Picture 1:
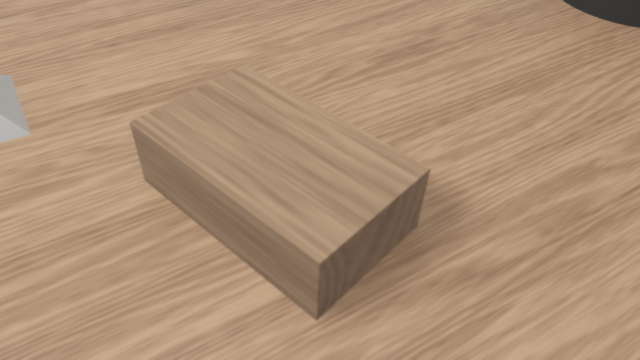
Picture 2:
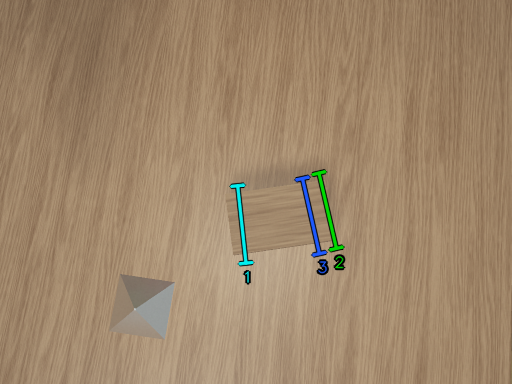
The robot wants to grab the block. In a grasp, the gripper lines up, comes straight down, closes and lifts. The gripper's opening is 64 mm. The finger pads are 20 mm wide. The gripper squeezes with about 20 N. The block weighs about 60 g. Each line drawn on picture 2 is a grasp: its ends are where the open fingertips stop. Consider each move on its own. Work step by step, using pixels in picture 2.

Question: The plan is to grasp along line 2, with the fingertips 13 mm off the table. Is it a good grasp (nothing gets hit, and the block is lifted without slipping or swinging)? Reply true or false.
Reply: Open fingertips: [318, 173] and [336, 248]
Way in: clear.
The fingers overlap it by 12 mm from their tips.
Width at the pads: 48 mm
Once gripped, the pads press on it head-on.
Weight: about 60 g
Center of mass: [278, 218], 38 mm horizontally from the middle of where it's gripped
The pads can hold that.
Answer: true

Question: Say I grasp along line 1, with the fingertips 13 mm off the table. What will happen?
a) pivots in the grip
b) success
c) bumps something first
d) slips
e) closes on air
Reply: Open fingertips: [237, 185] and [246, 263]
Way in: clear.
The fingers overlap it by 12 mm from their tips.
Width at the pads: 48 mm
Once gripped, the pads press on it head-on.
Weight: about 60 g
Center of mass: [278, 218], 32 mm horizontally from the middle of where it's gripped
The pads can hold that.
Answer: b
